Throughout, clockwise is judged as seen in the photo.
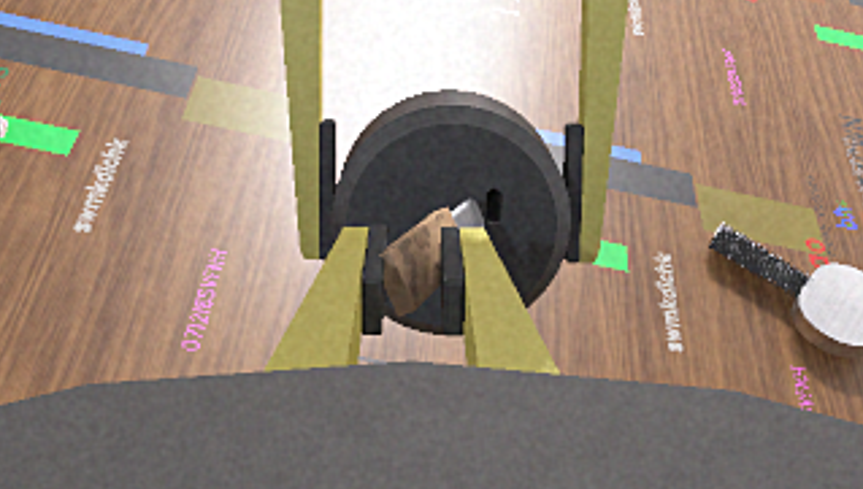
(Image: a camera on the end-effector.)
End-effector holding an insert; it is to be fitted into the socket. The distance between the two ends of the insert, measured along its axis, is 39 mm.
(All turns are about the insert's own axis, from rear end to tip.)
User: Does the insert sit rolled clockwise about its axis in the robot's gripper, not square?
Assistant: no

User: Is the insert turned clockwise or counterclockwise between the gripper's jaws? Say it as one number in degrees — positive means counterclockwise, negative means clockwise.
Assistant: 26
